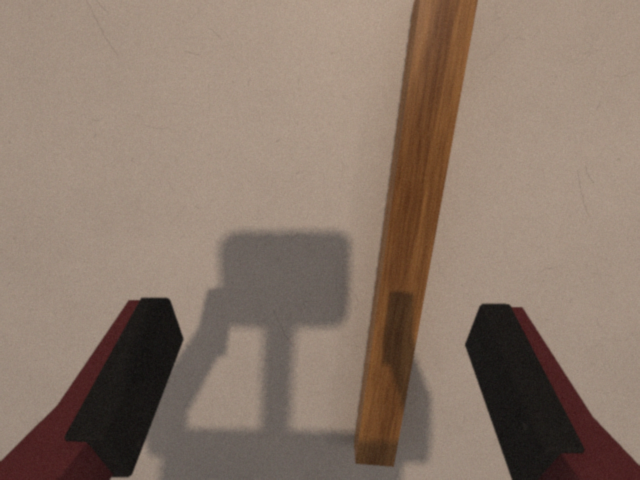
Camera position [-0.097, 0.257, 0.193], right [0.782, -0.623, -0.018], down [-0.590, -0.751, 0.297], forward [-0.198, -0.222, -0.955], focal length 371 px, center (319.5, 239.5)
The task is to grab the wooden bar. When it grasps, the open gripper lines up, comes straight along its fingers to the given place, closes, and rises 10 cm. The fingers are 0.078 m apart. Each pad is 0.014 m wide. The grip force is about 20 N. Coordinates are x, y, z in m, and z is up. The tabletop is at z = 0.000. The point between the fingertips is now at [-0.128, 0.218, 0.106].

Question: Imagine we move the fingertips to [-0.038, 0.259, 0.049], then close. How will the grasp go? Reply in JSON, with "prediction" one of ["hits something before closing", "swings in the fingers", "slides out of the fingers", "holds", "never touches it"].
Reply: {"prediction": "never touches it"}

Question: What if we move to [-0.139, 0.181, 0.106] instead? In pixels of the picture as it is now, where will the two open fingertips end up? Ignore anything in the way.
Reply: [241, 427] and [507, 433]

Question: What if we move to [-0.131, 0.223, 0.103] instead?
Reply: [160, 308] and [449, 314]

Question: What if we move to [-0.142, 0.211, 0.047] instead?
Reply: [219, 278] and [401, 281]
